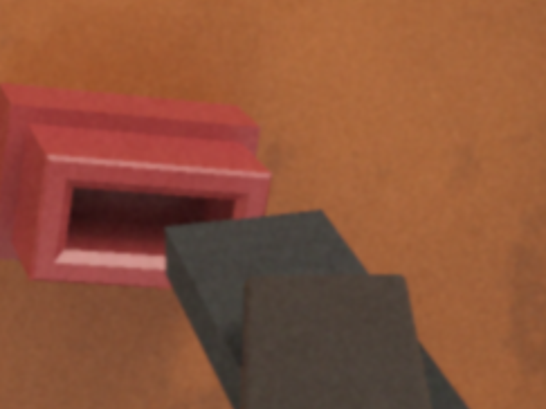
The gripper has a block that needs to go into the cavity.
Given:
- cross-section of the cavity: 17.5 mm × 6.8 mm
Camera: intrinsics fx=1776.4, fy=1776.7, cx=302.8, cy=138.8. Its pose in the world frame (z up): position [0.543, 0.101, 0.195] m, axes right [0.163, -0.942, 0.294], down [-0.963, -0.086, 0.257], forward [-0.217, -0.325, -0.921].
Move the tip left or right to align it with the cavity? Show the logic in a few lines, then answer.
Tip at (242, 238), cavity at (153, 227)
Gap along the axis ≈ 12.0 mm
Pushed straight in, it lands at (212, 203)
Its miss has a component of 59.5 px right
Scale that way ≈ 9.39 px/mm
Offset = 59.5 / 9.39 = 6.3 mm
Answer: Left

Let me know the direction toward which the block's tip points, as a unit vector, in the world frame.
[0.11, 0.01, -0.99]

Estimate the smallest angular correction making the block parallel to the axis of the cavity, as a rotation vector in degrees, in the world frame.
[-1, 6, 0]

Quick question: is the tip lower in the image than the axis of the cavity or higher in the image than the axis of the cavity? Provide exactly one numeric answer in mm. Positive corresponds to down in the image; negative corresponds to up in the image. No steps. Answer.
-2.1

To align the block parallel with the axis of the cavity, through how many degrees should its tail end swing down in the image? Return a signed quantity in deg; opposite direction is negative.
-6

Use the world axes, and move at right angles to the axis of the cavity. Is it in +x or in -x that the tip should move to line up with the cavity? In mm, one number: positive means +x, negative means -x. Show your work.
Move right ≈ -6.3 mm, along [0.17, -0.99, 0.00]
Move down in the image ≈ 2.1 mm, along [-0.99, -0.17, 0.00]
x: -6.3 × 0.17 + 2.1 × -0.99 = -3.2 mm
Answer: -3.2

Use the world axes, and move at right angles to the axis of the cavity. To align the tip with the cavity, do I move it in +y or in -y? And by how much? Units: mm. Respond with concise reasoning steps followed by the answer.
Move right ≈ -6.3 mm, along [0.17, -0.99, 0.00]
Move down in the image ≈ 2.1 mm, along [-0.99, -0.17, 0.00]
y: -6.3 × -0.99 + 2.1 × -0.17 = 5.9 mm
Answer: 5.9 mm +y

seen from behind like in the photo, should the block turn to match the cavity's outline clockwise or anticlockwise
clockwise

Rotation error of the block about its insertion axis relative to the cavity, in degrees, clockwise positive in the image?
-11

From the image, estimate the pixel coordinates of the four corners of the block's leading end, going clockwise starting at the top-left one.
(171, 230), (310, 214), (310, 246), (172, 262)

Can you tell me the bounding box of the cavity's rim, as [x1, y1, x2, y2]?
[65, 189, 238, 264]

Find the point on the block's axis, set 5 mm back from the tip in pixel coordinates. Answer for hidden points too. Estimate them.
(255, 259)

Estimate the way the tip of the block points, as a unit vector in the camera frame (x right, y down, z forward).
[-0.28, -0.36, 0.89]

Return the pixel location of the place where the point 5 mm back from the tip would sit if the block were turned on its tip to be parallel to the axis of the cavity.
(255, 254)
